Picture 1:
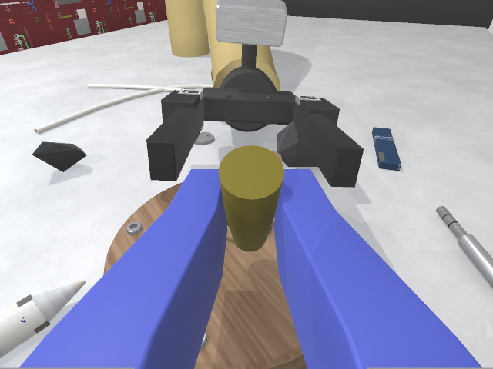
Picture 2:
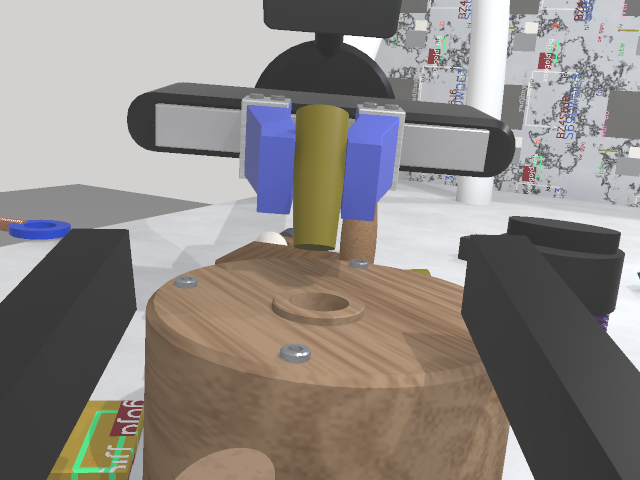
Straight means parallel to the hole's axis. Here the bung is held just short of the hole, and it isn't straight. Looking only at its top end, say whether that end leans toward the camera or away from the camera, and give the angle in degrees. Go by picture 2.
Away from the camera, 21.5°
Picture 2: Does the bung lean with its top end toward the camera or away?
away
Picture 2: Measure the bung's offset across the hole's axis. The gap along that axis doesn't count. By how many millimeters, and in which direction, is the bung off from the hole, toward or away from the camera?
19.0 mm away from the camera
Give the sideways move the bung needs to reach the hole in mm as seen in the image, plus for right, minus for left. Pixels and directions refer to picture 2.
+2.4 mm
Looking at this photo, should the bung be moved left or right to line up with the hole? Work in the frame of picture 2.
It should be moved right.
